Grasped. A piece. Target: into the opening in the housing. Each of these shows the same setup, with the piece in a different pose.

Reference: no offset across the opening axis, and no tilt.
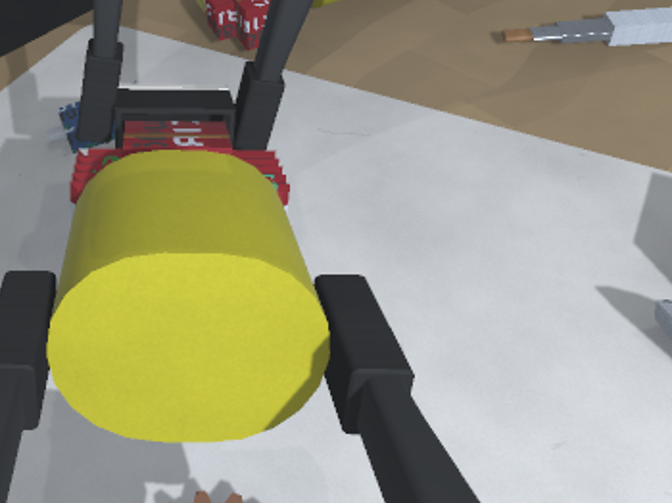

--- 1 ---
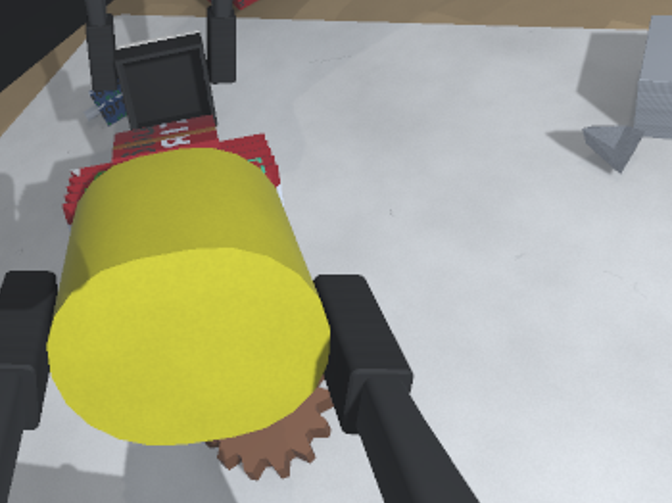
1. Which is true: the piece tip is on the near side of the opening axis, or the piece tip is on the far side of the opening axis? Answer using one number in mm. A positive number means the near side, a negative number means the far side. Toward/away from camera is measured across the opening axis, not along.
1.5

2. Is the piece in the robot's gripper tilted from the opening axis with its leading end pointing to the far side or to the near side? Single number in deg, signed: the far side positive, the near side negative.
0

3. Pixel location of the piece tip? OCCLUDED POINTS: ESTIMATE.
[172, 166]

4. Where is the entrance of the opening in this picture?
[167, 94]

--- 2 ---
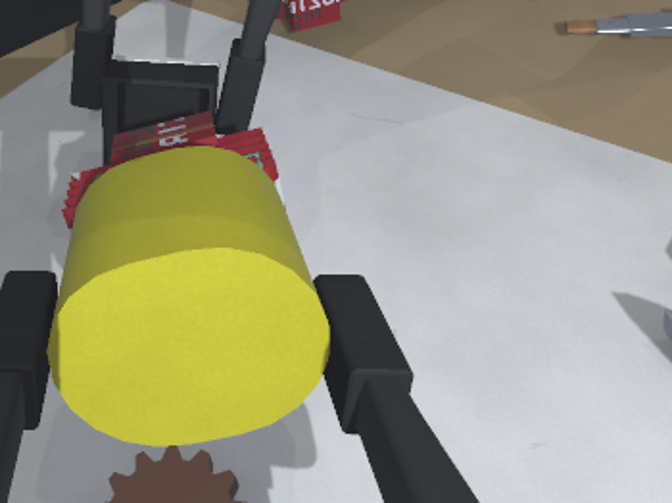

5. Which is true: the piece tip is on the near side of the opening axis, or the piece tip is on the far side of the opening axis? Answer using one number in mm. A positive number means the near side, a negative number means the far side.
-1.8

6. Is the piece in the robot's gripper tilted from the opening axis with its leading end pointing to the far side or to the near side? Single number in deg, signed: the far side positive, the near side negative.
4

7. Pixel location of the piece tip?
[173, 164]

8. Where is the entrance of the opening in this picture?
[156, 133]

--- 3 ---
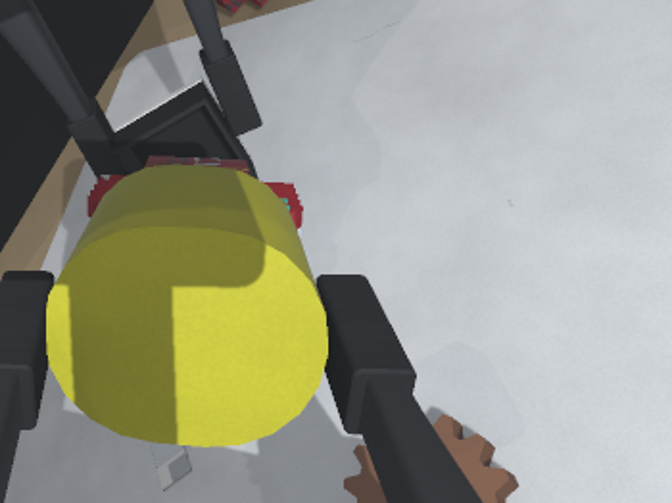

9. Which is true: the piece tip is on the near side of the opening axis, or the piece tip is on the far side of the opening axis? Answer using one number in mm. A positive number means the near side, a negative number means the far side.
-3.2

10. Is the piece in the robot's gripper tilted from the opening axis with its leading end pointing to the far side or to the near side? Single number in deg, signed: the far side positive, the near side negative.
11

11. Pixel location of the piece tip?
[195, 202]

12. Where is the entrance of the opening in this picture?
[186, 168]

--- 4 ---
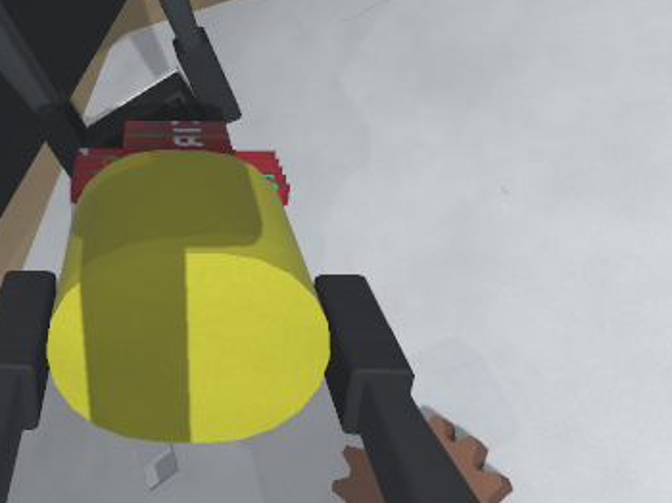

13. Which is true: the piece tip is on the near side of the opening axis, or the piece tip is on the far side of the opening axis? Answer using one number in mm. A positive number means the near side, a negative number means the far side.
2.7

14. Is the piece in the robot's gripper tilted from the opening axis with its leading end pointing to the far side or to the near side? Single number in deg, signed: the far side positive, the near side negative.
2

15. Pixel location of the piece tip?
[173, 164]

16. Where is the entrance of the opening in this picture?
[162, 164]

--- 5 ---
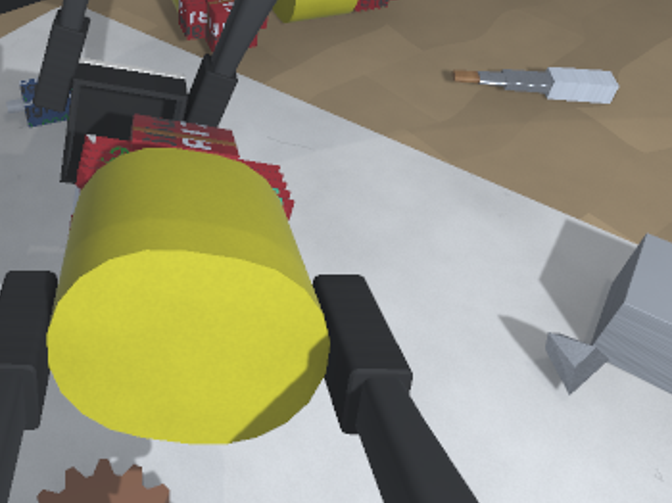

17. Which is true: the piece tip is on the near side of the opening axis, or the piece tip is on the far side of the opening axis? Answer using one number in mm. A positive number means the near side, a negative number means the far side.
-3.1

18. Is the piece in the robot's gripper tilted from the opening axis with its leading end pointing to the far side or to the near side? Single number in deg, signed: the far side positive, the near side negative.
0

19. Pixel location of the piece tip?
[173, 164]

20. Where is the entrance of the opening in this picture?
[122, 141]

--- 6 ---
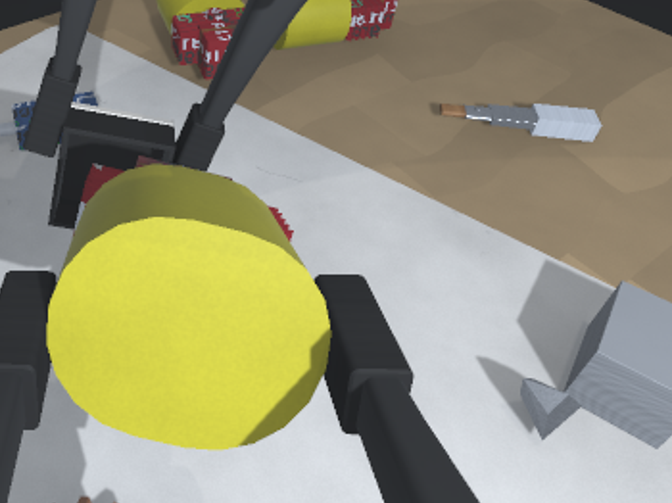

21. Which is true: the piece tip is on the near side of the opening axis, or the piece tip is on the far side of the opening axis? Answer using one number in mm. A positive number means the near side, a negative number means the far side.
-2.5

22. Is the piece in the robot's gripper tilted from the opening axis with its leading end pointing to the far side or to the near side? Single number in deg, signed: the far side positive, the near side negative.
13

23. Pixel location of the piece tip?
[173, 210]

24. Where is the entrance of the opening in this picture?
[110, 187]

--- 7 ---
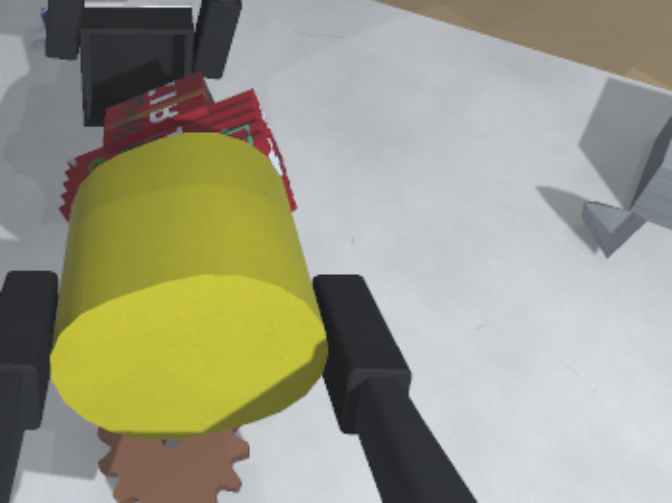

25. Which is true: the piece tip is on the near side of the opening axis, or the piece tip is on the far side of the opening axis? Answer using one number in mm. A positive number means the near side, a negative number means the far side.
-2.4

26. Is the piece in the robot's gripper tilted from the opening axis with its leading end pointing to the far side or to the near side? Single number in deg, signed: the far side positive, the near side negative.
0

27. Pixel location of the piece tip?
[172, 127]

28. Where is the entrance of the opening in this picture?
[136, 80]
